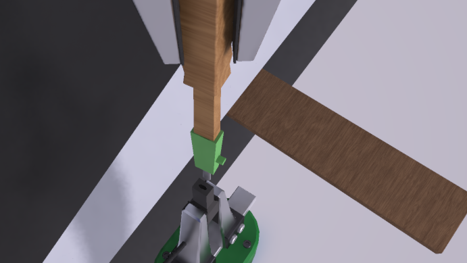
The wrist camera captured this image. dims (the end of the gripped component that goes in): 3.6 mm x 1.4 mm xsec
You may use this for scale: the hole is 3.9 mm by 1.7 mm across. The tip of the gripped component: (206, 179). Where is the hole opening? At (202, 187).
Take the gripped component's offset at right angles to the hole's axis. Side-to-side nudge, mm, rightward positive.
-1.9 mm
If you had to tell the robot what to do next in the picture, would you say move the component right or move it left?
I'd say move it left.
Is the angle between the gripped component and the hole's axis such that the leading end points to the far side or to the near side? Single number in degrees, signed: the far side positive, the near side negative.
1
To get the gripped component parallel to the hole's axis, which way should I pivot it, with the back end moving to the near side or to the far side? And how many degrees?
1° to the far side
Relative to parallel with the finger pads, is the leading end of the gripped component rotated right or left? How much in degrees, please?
1° left
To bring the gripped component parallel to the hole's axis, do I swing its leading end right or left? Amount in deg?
1° right
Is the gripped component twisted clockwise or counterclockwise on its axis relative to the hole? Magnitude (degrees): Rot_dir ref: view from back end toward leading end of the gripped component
Hard to tell from this view: somewhere between 10° clockwise and 21° counterclockwise. A closer look or another angle would help.
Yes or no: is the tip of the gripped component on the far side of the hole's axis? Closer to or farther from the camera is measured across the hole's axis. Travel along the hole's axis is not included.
Yes
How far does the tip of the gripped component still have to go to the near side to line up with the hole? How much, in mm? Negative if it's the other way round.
2.5
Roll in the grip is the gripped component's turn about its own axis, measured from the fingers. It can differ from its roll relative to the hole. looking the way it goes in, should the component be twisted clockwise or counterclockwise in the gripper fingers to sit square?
counterclockwise
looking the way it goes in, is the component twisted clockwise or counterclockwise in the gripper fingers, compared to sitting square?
clockwise
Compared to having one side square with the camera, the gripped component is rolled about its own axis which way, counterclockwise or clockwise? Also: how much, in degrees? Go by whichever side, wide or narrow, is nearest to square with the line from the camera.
Can't tell exactly from this view: probably between 54° clockwise and 23° clockwise. I'd look again from closer, or from another side.
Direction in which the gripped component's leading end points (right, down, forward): [0.02, 0.51, 0.86]
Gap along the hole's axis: 1.6 mm
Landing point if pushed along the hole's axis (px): (206, 181)
